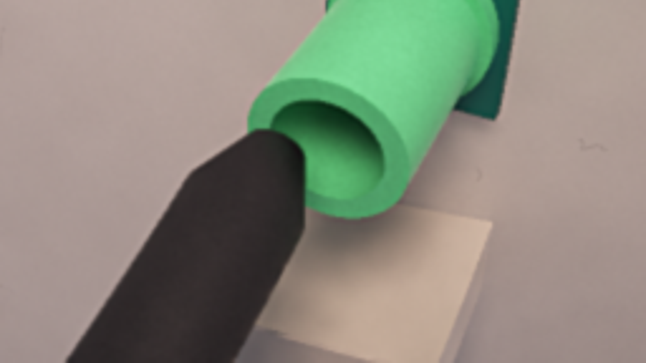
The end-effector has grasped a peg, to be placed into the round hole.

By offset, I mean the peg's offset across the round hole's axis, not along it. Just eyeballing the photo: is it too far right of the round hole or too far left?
It's too far left.
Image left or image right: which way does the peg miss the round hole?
Image left
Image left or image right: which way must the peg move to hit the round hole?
Image right
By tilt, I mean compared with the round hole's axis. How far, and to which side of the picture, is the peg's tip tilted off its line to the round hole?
8° to the left
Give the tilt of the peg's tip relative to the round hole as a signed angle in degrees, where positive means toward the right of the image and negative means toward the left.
-8°
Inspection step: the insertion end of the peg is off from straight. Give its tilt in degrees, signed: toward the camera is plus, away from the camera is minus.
8°
